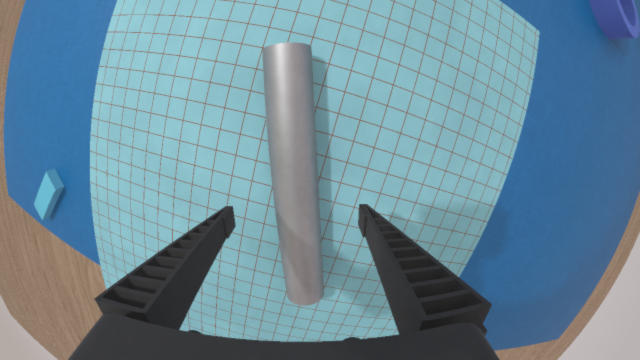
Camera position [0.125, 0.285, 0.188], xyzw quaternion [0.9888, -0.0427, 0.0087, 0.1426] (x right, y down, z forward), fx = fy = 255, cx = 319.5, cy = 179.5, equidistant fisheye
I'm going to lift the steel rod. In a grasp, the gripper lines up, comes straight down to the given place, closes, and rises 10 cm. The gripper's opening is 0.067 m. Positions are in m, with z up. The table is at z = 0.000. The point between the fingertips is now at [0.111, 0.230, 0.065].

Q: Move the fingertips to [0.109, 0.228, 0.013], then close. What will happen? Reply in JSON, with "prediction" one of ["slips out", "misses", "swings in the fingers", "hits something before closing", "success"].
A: {"prediction": "success"}

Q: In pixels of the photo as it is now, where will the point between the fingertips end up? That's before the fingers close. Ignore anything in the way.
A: [297, 188]

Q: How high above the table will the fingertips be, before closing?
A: 0.013 m
